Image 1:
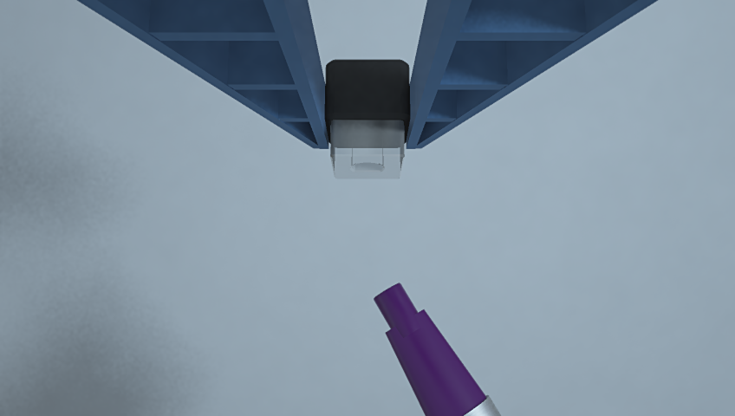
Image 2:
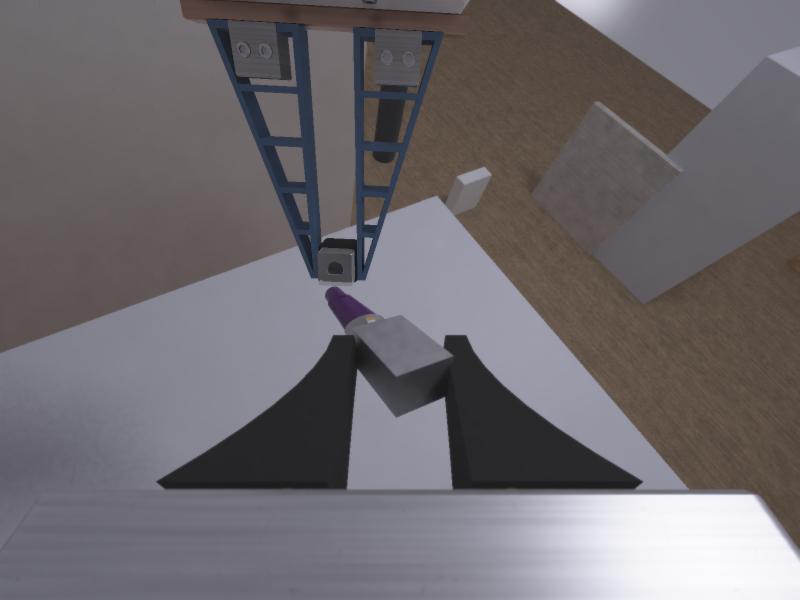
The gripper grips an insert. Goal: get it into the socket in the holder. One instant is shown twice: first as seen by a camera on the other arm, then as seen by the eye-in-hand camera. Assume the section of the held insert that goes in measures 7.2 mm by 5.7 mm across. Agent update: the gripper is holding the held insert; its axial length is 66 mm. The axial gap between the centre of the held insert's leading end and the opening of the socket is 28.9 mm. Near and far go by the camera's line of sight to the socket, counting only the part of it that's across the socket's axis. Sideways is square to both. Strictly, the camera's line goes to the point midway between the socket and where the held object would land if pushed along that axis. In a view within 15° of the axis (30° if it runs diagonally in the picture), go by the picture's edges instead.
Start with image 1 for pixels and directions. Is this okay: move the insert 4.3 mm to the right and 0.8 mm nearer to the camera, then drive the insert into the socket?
No. That move goes the wrong way. Swing the insert's back end 30 deg to the left, pivoting on its tip. Turn it 3 deg clockwise, as seen from its back end. Move the insert 4.3 mm to the left and 0.8 mm nearer to the camera. Then push it straight in.

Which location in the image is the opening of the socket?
[367, 168]

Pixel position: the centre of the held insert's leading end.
[386, 290]

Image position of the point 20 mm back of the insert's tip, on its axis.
[434, 370]

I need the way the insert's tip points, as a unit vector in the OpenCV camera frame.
[-0.51, -0.83, 0.22]

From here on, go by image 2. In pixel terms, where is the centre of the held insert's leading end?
[333, 294]

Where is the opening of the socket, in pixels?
[335, 269]

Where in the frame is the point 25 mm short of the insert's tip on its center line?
[358, 319]

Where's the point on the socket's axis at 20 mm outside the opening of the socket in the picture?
[326, 284]

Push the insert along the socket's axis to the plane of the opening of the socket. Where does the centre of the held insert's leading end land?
[344, 271]

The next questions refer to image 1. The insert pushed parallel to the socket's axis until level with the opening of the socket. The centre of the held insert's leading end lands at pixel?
[385, 169]
